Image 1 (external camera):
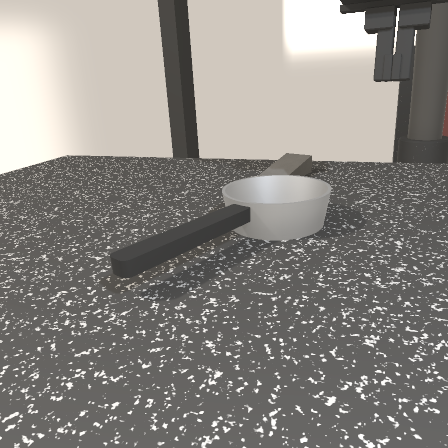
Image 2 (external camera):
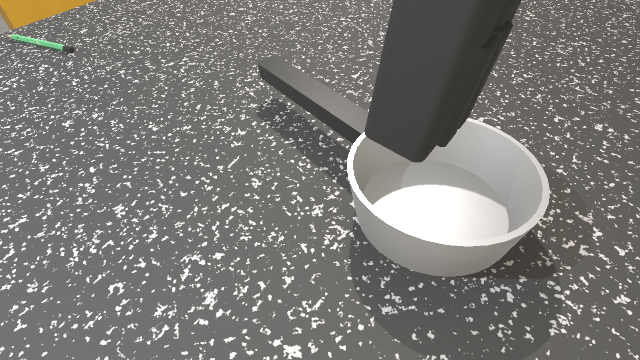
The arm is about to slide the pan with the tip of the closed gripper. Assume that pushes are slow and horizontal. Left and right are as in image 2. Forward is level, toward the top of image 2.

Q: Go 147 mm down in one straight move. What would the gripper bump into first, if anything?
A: The table
